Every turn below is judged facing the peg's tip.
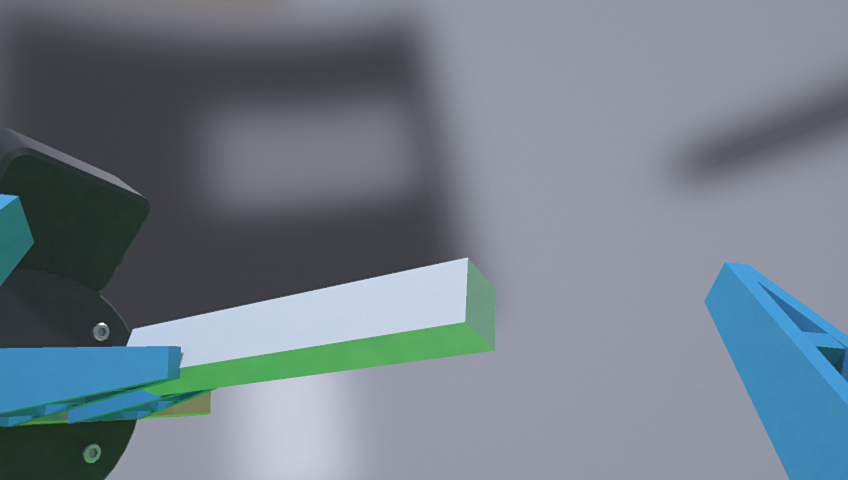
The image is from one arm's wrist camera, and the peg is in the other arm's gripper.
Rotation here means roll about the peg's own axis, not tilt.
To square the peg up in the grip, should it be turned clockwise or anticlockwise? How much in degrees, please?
19.3 deg anticlockwise
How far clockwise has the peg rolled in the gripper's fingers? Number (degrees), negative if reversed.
19.3
